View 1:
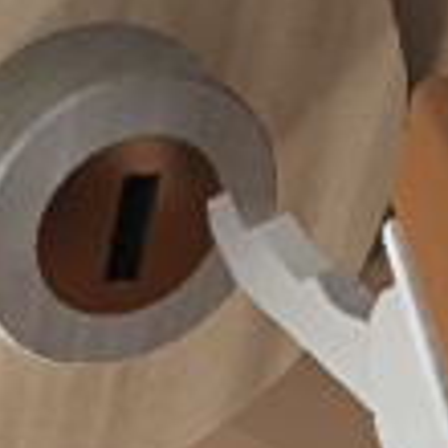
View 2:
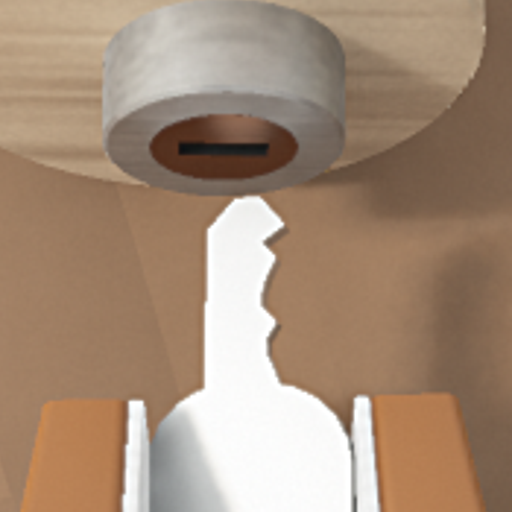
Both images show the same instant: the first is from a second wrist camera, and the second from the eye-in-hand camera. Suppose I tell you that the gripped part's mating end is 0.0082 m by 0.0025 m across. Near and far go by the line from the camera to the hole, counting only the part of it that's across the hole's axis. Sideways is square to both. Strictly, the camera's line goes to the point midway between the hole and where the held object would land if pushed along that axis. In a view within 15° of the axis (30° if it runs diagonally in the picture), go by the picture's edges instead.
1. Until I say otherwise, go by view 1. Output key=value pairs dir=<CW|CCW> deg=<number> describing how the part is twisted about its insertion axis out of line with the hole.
dir=CCW deg=20

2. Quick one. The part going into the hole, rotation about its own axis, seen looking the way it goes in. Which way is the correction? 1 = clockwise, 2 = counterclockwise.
1

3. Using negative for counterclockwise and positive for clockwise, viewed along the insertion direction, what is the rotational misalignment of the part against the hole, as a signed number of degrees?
-20°

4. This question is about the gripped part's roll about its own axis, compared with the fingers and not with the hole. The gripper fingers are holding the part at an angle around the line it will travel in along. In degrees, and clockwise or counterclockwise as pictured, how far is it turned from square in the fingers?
16 degrees, counterclockwise

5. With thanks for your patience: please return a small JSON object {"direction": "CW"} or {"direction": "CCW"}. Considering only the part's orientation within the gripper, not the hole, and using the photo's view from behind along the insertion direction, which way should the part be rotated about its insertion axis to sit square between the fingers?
{"direction": "CW"}

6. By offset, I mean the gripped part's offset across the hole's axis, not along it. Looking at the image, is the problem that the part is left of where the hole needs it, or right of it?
It's right of it.

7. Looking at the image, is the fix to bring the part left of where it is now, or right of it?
The fix is to bring it left.

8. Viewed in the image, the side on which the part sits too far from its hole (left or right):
Right

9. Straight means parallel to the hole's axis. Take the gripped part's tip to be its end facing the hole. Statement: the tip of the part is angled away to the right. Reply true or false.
false

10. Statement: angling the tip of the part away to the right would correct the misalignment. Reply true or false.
true

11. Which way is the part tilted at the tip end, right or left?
Left

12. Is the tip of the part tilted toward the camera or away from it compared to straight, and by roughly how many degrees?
Toward the camera, 3°
